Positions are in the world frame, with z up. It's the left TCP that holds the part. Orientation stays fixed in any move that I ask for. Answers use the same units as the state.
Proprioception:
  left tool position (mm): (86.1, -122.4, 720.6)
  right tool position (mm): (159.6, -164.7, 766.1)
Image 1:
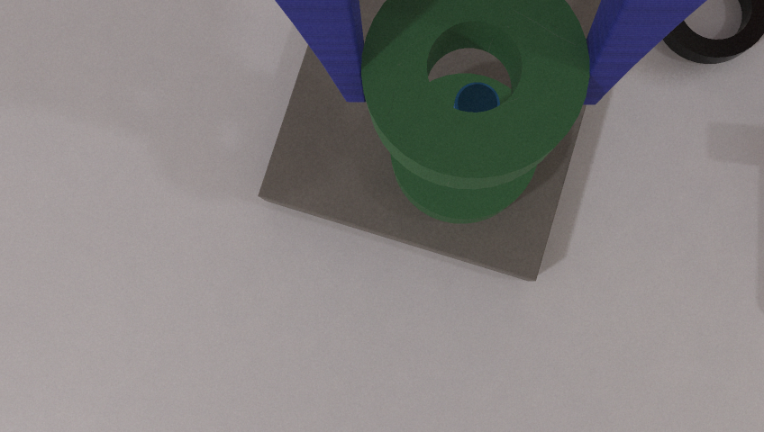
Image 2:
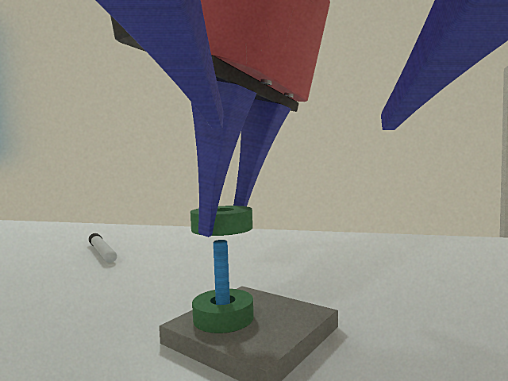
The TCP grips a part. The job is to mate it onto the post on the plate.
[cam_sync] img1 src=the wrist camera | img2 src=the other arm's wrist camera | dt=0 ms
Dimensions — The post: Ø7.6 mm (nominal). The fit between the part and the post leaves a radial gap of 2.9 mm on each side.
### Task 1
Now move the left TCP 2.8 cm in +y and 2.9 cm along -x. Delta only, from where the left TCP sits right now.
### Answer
(-29.0, 28.0, 0.0)
